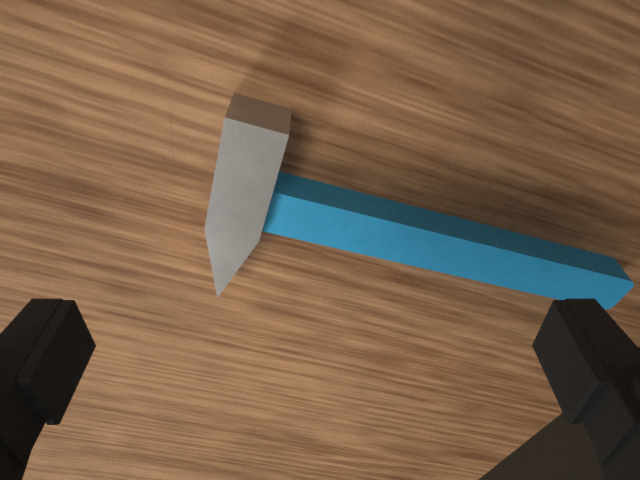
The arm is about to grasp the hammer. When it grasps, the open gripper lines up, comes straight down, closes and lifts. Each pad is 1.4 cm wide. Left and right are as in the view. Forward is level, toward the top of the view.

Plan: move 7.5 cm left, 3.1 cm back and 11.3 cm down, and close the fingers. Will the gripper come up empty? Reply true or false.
true

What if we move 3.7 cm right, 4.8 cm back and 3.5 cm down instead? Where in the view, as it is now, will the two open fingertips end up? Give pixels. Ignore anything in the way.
[288, 338] and [567, 338]

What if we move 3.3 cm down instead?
[137, 223] and [491, 224]

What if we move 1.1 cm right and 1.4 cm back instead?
[156, 363] and [571, 363]

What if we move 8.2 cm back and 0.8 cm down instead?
[176, 469] and [455, 468]

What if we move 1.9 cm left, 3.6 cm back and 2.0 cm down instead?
[89, 354] and [411, 354]
